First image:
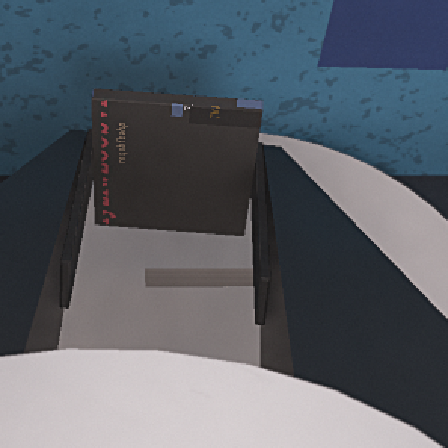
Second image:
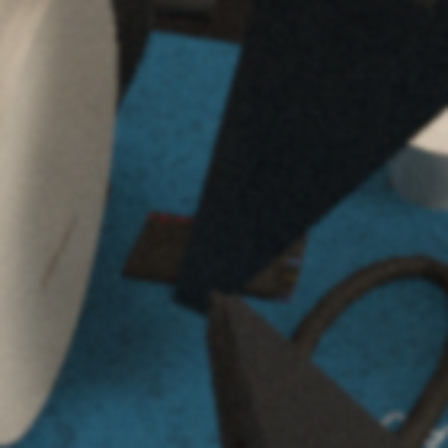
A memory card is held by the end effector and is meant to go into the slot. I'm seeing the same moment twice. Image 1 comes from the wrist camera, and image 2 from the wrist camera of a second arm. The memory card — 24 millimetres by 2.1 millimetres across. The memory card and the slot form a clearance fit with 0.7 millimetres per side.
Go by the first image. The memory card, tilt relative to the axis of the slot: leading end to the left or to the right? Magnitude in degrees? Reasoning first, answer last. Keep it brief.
Leading end at (169, 225)
30 mm back along its center line: (176, 108)
If it were straight, that would be at (179, 101)
The difference has a component of 1.4 px to the left
At about 7.06 px/mm, that's 1.4 / 7.06 = 0.2 mm
Its back end leans asin(0.2 / 30) = 0° that way
Answer: 0°
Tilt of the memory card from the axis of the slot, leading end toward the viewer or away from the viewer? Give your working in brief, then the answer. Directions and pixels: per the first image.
Leading end at (169, 225)
30 mm back along its center line: (176, 108)
If it were straight, that would be at (179, 101)
The difference has a component of 7.2 px toward the viewer
At about 5.32 px/mm, that's 7.2 / 5.32 = 1.4 mm
Its back end leans asin(1.4 / 30) = 3° that way, so its leading end points away from the viewer
Answer: Away
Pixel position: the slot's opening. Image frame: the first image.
(220, 277)
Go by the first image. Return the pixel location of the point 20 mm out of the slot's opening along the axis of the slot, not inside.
(230, 205)
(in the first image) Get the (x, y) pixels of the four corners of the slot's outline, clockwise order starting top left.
(144, 268), (294, 268), (296, 286), (145, 286)
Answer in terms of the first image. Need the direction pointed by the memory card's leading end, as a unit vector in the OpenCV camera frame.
[-0.01, 0.67, 0.75]
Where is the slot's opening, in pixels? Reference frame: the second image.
(59, 252)
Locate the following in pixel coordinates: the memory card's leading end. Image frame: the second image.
(136, 243)
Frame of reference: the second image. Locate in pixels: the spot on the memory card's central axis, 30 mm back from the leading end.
(290, 265)
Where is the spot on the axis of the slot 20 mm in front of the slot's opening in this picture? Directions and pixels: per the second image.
(160, 271)
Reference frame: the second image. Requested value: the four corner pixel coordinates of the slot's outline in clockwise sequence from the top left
(77, 209), (77, 223), (39, 298), (39, 283)
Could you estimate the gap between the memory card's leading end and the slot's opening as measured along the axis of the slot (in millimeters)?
13.1 mm
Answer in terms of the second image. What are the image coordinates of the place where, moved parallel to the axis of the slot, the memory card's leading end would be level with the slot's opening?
(72, 230)
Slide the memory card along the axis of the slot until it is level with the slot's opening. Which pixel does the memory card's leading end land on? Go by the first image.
(166, 271)
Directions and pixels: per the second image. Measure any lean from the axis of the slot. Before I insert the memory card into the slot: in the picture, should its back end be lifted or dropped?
Dropped
